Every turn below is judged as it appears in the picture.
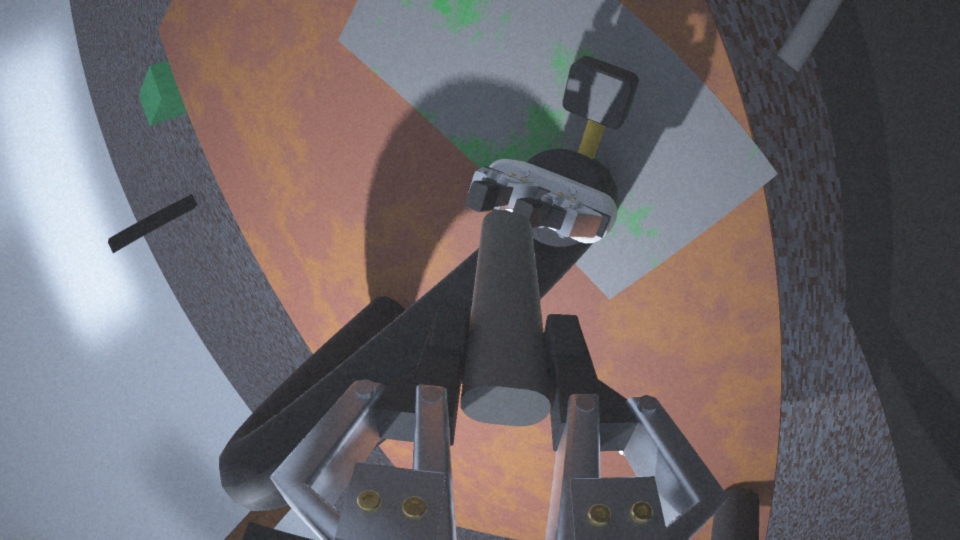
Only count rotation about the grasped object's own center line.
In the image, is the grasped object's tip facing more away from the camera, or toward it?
Away

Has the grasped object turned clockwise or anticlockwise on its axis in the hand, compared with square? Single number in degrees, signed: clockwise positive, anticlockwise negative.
5
